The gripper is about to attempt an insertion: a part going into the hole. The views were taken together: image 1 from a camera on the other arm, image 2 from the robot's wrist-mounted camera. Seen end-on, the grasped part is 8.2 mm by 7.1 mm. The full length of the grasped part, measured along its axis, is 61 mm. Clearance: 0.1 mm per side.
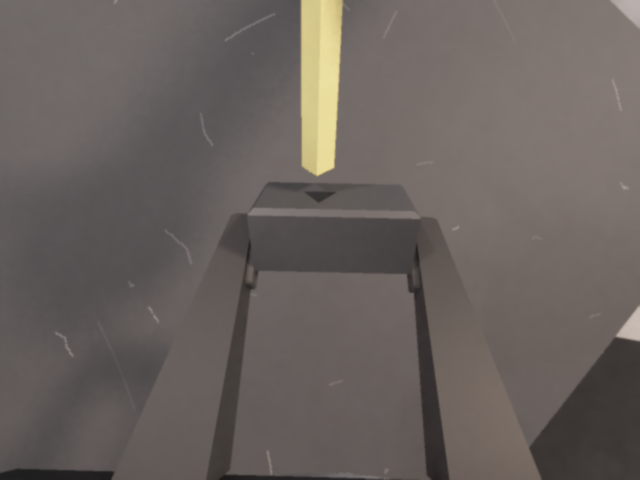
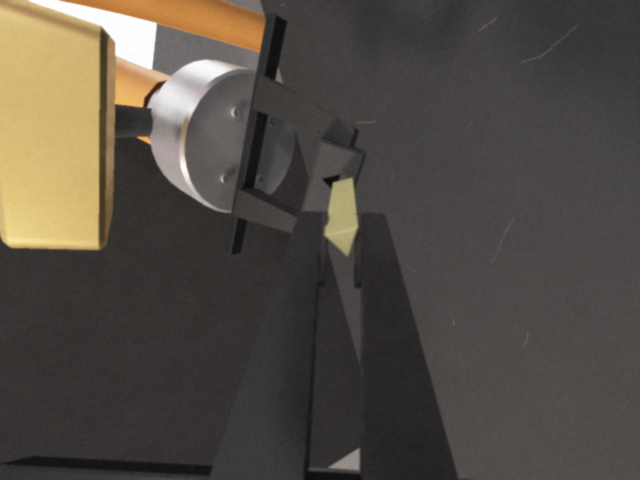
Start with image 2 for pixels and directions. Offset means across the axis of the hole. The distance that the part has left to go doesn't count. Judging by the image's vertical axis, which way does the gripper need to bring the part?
Up
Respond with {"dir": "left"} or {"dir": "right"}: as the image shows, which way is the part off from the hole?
{"dir": "right"}
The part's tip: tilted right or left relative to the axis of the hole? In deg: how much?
Right, 1.6 degrees
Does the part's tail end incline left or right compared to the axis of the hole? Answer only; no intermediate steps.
Left
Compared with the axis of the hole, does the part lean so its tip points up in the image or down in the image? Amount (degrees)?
Up, 1.4 degrees
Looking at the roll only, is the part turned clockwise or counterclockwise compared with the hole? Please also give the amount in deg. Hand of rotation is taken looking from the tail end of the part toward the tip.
Counterclockwise, 1.3 degrees
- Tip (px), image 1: (317, 171)
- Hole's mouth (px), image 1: (319, 195)
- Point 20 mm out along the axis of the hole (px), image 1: (319, 105)
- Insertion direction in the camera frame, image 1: [-0.02, 0.87, 0.50]
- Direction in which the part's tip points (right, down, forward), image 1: [-0.05, 0.86, 0.51]
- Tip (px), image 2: (344, 185)
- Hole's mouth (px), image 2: (332, 182)
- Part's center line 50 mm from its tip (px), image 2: (343, 225)
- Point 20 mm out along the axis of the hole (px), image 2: (331, 191)
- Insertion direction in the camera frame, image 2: [0.01, -0.37, 0.93]
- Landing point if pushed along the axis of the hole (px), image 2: (343, 183)
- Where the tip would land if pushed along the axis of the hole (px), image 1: (317, 188)
